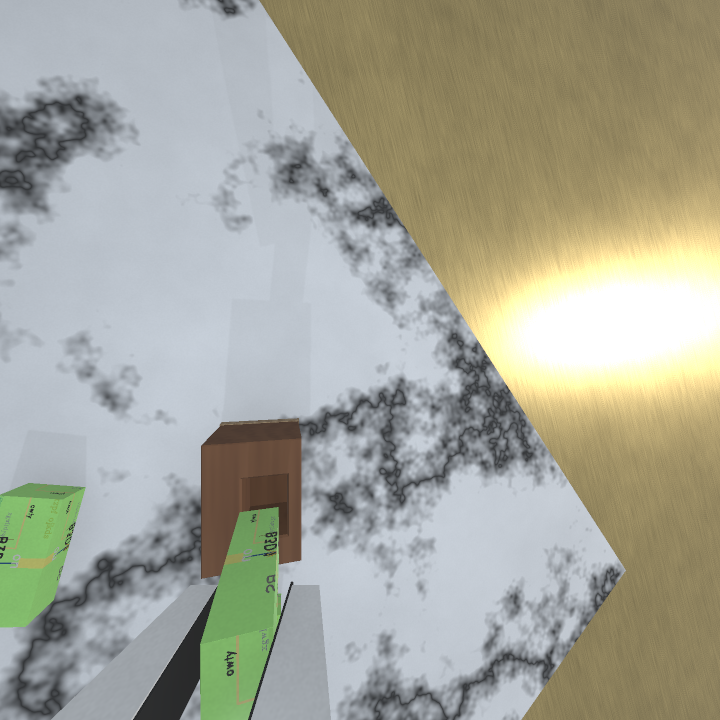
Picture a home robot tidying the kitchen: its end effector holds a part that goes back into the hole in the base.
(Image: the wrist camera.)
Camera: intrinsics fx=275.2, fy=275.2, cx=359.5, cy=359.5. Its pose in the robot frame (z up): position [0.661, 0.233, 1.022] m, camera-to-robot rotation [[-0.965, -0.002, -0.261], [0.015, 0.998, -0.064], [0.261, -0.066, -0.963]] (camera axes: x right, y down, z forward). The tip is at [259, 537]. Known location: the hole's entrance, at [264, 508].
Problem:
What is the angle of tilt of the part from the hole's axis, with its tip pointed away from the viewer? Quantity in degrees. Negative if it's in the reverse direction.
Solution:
0
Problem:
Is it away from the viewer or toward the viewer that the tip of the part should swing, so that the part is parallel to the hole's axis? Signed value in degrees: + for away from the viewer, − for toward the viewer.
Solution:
0
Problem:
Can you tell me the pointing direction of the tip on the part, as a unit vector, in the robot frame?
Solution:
[0.00, -0.07, -1.00]
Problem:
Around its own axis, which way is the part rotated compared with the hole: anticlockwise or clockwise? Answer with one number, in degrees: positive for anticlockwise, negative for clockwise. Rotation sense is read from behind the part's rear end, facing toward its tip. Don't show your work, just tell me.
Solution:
0
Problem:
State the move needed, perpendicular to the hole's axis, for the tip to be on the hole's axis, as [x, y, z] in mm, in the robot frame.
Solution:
[-1.1, -5.1, 0.4]
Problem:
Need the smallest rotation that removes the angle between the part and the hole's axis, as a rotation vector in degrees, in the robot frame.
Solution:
[0, 0, 0]
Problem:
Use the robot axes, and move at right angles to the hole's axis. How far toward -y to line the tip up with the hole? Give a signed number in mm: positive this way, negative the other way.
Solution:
+5.1
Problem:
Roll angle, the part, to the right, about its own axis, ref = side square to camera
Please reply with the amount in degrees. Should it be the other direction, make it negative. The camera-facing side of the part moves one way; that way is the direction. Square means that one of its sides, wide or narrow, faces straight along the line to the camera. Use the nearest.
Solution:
-8
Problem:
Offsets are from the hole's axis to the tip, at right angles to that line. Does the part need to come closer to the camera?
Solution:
Yes.
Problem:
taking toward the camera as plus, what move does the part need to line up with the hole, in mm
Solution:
+5.2 mm
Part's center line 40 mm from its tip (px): [243, 649]
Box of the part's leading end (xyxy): [239, 506, 278, 569]
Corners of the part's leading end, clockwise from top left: [239, 512], [278, 506], [278, 562], [239, 569]
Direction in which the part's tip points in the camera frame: [-0.26, 0.00, 0.97]
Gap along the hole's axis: 10.8 mm
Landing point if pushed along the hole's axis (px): [262, 520]
